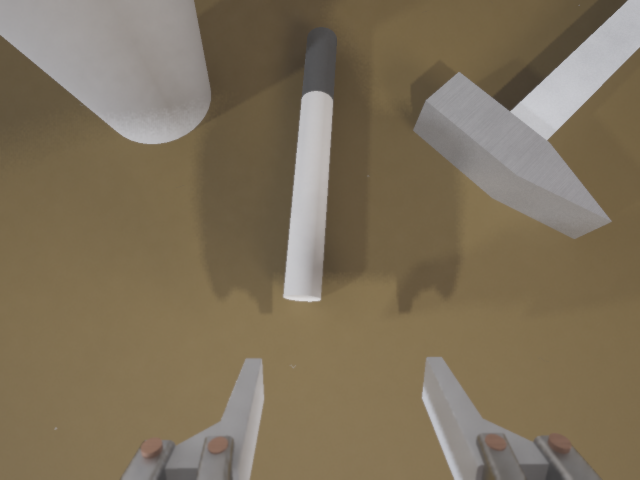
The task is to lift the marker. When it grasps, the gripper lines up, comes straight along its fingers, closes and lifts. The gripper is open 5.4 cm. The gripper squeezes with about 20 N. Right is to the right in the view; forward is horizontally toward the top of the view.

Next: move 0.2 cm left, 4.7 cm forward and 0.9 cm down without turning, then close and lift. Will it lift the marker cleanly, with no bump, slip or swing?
No

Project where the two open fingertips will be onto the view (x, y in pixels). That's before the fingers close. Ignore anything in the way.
(266, 252) and (402, 251)
